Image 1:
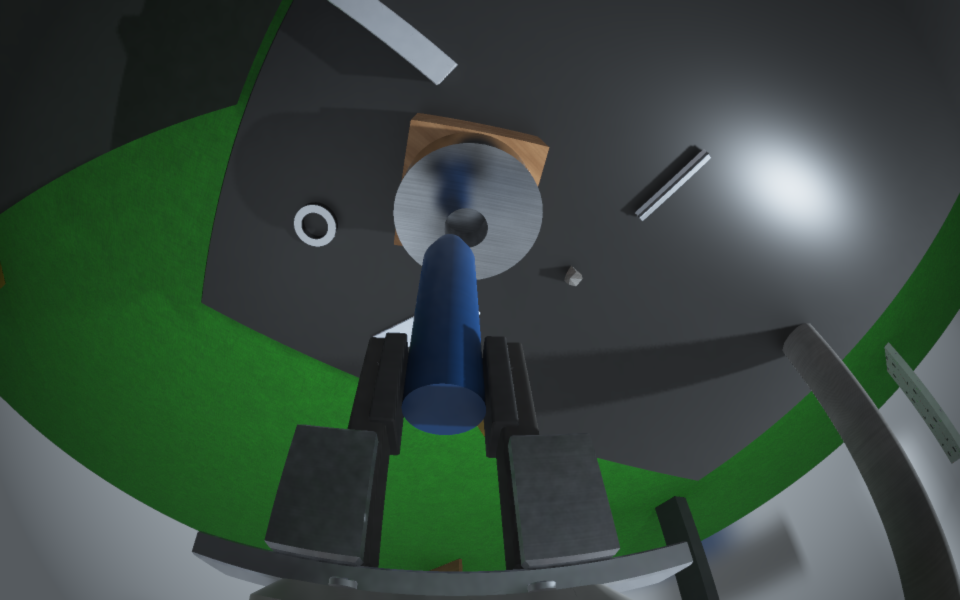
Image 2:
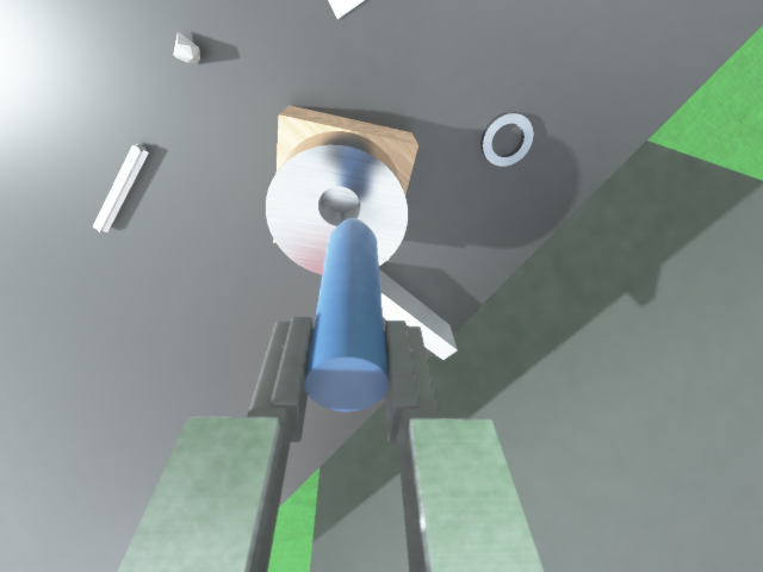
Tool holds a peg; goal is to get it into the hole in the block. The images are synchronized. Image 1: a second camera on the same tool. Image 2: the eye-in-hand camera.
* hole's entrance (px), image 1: [466, 228]
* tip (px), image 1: [449, 247]
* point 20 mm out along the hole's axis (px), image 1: [466, 244]
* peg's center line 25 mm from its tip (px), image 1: [448, 274]
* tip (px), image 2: [353, 231]
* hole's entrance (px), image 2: [339, 207]
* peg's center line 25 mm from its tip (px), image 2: [352, 255]
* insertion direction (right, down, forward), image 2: [-0.05, -0.58, 0.82]
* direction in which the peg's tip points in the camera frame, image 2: [-0.05, -0.58, 0.82]
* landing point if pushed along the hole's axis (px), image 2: [354, 210]
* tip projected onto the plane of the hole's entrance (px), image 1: [450, 225]
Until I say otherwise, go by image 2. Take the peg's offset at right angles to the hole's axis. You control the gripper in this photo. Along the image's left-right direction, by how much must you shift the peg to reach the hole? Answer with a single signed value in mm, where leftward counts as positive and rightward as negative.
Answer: +9 mm
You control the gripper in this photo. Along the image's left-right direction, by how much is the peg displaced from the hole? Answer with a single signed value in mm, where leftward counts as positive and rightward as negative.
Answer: -9 mm
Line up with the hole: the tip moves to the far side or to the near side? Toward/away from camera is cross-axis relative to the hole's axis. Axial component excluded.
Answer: near side
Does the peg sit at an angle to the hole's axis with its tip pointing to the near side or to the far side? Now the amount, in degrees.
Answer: 0.0°
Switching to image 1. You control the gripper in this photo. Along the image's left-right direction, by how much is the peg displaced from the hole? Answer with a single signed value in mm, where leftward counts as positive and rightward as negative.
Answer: +8 mm
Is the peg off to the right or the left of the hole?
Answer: It's off to the left.
